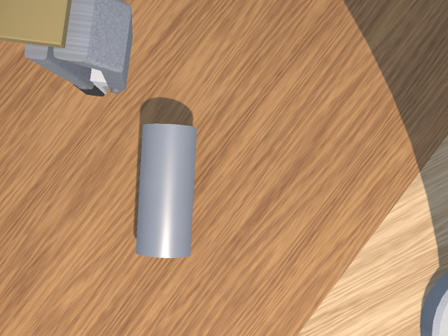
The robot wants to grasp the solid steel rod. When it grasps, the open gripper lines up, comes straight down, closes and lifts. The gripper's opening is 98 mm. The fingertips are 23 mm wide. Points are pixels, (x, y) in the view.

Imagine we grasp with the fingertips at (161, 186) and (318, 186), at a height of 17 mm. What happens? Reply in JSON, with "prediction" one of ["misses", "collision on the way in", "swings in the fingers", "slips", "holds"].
{"prediction": "collision on the way in"}
